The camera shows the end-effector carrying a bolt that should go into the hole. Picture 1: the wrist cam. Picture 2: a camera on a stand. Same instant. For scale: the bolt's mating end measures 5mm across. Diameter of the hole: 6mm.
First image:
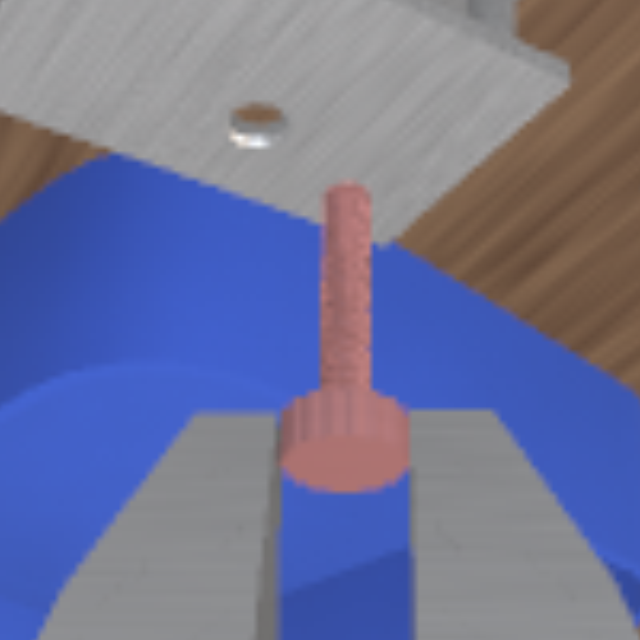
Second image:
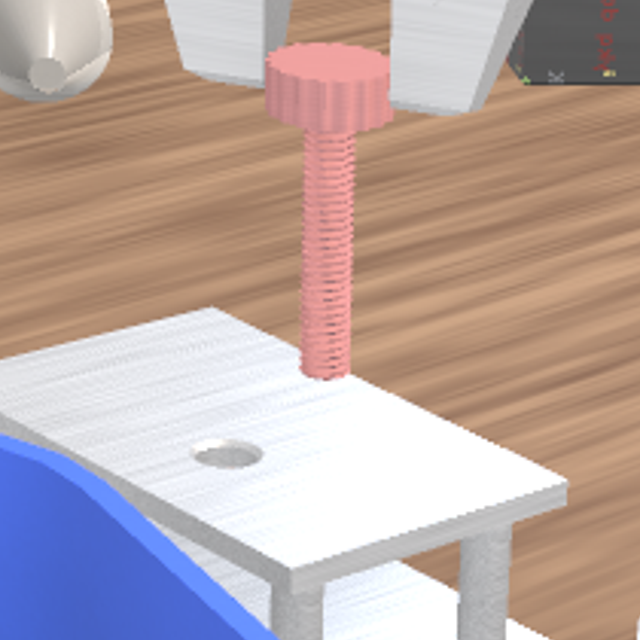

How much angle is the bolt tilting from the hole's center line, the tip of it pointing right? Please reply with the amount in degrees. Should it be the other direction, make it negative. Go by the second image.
0

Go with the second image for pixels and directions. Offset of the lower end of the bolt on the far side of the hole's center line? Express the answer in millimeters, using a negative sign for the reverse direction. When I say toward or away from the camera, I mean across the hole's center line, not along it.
-2.2
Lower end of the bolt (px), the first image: (346, 195)
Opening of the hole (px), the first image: (257, 125)
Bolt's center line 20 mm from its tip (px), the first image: (345, 362)
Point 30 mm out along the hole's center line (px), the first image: (247, 366)
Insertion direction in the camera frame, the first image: [-0.01, -0.89, 0.46]
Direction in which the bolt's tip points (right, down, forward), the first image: [0.00, -0.89, 0.46]
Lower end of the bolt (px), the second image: (324, 371)
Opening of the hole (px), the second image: (226, 453)
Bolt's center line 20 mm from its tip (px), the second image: (328, 174)
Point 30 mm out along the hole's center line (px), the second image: (230, 161)
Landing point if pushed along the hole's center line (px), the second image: (322, 466)
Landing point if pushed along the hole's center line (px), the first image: (346, 120)
